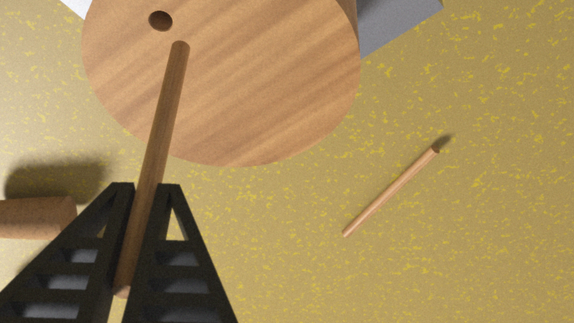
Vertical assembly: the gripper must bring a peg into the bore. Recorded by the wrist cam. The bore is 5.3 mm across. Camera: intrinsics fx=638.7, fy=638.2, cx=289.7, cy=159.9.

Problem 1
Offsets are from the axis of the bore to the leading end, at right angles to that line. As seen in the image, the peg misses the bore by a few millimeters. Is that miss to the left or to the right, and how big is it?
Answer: To the right, 5.7 mm
